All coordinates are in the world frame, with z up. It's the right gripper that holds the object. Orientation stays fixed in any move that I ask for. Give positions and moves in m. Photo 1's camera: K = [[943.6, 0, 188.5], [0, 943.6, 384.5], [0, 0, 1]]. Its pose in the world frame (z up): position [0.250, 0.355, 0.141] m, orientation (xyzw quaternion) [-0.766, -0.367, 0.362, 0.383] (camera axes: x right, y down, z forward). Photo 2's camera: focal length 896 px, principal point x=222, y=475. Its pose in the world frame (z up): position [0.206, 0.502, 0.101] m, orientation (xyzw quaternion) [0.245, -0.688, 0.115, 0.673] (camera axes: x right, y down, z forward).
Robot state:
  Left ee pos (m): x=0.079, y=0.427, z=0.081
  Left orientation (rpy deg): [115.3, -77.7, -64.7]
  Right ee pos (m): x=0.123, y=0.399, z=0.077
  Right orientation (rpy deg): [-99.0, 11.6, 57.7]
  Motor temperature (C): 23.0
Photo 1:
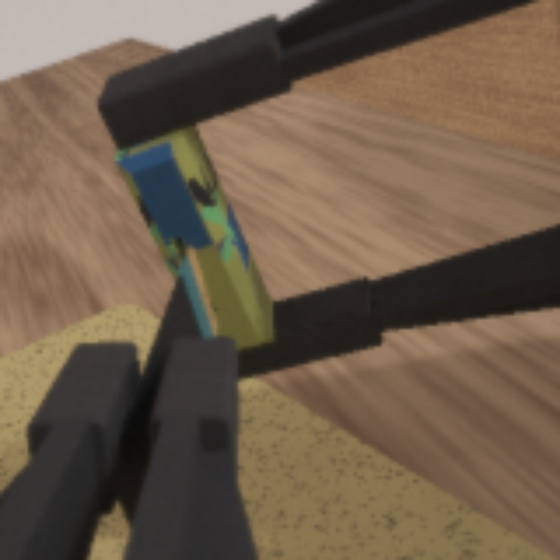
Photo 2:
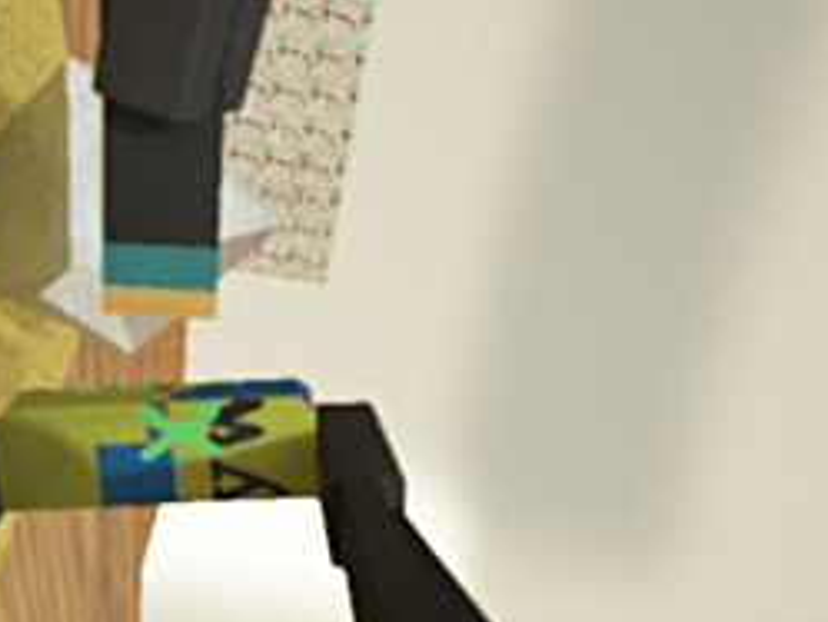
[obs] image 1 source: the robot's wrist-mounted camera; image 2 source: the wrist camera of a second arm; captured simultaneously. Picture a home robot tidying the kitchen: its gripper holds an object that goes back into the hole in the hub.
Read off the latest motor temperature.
23.0 C
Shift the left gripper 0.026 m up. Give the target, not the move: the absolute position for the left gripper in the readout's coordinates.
x=0.079, y=0.427, z=0.107
